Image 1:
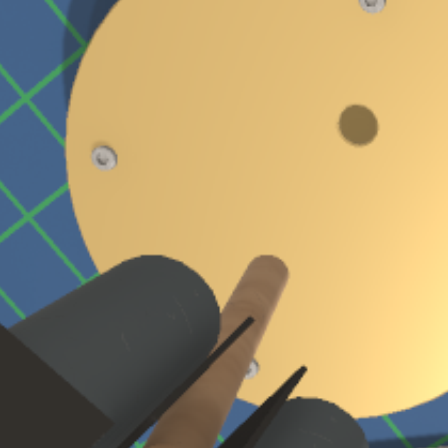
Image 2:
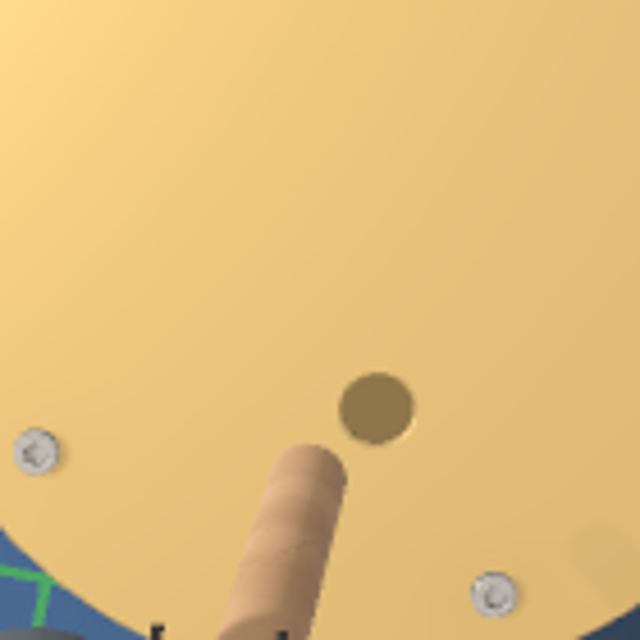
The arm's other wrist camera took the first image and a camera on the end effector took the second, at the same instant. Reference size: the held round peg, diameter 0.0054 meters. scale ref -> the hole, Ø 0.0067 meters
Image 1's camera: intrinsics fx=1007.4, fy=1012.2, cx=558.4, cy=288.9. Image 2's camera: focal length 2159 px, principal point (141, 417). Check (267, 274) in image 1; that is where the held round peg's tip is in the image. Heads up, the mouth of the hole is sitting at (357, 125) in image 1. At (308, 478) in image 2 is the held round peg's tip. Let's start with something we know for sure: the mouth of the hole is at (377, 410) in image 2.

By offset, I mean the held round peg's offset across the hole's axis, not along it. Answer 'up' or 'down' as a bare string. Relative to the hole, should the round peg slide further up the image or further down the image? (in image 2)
down
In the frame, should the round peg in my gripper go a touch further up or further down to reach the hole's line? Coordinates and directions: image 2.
down
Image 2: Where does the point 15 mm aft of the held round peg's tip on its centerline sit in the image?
(281, 573)
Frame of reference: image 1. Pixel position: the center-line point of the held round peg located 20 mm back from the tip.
(237, 334)
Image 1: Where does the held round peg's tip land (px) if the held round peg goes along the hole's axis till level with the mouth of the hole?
(363, 184)
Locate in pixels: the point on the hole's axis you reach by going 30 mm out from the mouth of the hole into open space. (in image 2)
(398, 510)
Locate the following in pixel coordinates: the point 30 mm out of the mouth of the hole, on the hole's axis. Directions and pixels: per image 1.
(296, 168)
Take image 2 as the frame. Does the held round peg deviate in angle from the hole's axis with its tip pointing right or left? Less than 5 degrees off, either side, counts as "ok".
right
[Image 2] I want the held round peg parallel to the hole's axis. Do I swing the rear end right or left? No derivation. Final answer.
right
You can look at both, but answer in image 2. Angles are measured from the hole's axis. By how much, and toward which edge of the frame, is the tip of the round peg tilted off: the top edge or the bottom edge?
8° toward the top edge
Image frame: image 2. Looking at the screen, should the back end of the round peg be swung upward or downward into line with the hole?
upward
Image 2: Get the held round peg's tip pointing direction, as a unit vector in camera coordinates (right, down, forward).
[0.19, -0.39, 0.90]
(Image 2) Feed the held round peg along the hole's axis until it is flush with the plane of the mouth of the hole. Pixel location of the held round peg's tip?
(297, 334)
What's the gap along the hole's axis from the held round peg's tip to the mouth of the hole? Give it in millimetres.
45.1 mm
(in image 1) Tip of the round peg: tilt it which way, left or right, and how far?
11° to the right
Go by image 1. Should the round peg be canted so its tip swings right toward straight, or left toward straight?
Right
